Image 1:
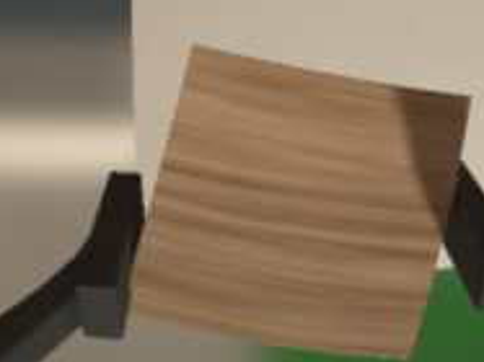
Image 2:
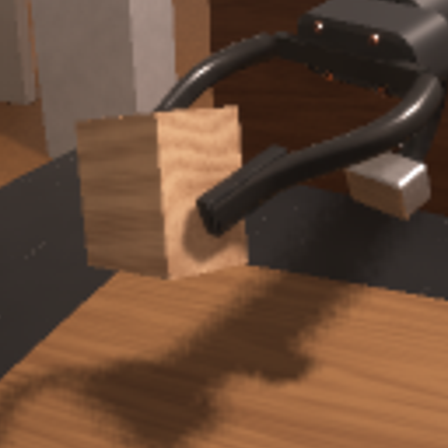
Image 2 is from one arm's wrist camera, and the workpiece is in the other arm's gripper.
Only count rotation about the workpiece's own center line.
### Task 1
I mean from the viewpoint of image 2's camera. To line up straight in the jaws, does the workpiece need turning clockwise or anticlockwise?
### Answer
Clockwise
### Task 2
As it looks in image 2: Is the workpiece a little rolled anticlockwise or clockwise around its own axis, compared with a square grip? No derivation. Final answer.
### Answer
Anticlockwise
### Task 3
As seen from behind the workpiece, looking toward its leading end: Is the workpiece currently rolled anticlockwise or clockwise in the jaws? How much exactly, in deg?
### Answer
15 degrees clockwise
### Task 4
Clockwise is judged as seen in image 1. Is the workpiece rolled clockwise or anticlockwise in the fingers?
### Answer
Clockwise
